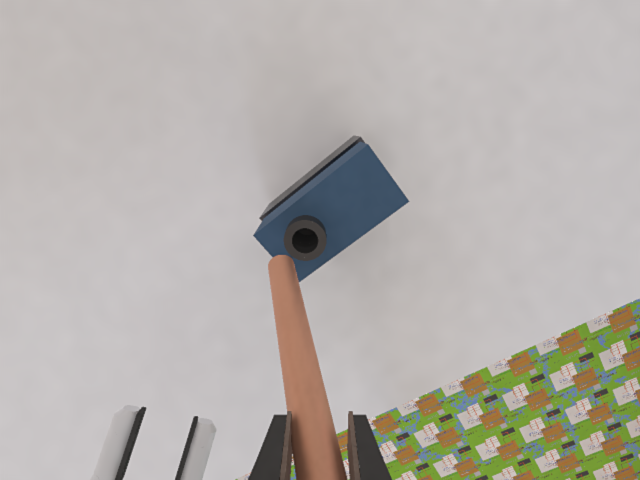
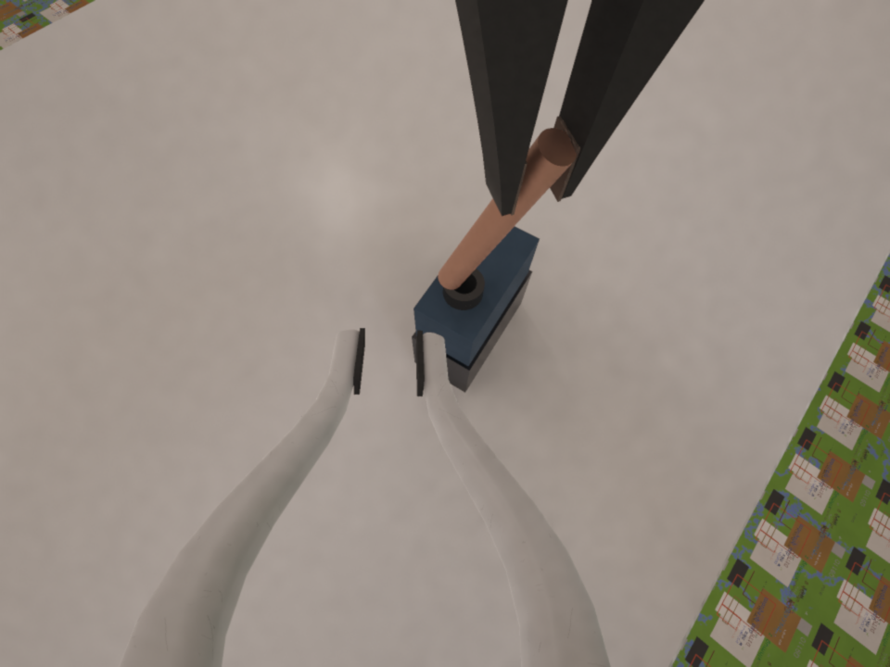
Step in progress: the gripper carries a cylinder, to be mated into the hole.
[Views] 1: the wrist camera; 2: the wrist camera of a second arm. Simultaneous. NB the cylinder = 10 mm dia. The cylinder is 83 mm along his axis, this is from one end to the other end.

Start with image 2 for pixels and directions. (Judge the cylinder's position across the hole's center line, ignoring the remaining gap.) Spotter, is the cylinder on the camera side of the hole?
Yes
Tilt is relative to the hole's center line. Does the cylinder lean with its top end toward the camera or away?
toward
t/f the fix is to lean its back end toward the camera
false
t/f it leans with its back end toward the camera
true
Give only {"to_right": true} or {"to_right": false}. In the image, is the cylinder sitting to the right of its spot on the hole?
{"to_right": false}
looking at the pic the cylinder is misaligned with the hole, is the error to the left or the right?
to the left
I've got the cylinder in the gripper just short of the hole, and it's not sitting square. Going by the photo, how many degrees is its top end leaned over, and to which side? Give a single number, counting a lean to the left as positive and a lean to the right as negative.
-16°
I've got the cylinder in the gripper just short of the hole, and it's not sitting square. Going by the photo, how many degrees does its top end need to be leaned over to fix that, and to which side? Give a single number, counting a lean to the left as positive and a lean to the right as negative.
16°
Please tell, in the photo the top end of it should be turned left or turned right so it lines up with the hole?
left
